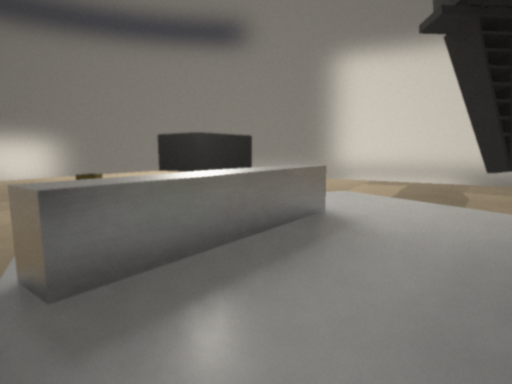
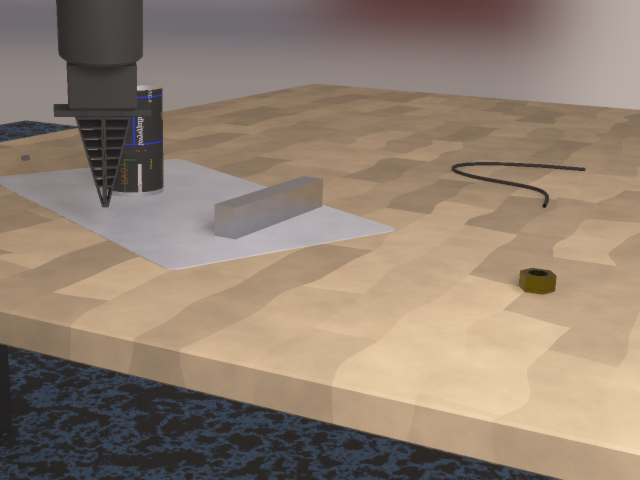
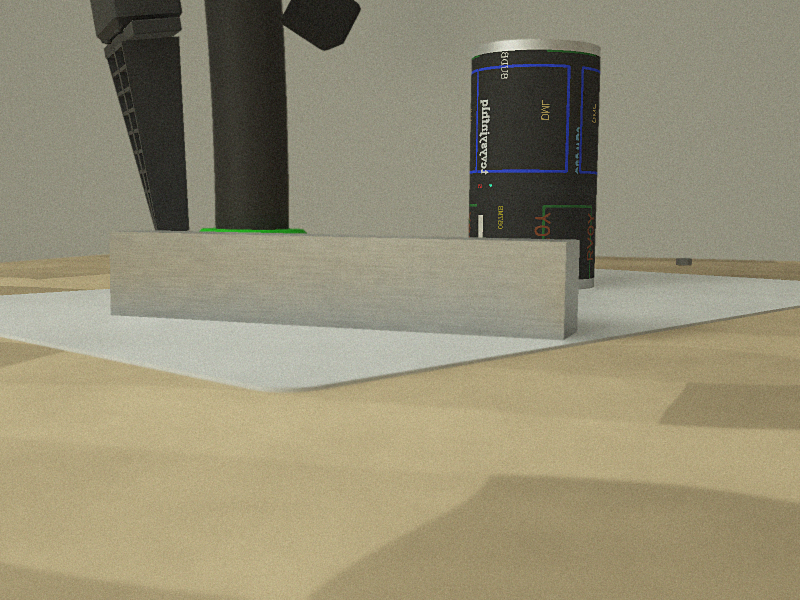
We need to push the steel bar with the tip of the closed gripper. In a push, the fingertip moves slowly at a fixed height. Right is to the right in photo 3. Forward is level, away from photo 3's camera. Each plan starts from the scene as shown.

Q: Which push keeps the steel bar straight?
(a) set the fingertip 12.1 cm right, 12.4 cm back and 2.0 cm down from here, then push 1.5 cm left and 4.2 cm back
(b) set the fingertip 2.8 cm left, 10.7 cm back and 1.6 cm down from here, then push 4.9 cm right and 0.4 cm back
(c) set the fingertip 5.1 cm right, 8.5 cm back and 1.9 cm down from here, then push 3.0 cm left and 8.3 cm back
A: (b)

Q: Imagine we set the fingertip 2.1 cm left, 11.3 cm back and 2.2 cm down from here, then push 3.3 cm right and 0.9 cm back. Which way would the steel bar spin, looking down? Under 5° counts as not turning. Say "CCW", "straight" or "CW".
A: straight

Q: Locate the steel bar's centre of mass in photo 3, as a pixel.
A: (333, 279)
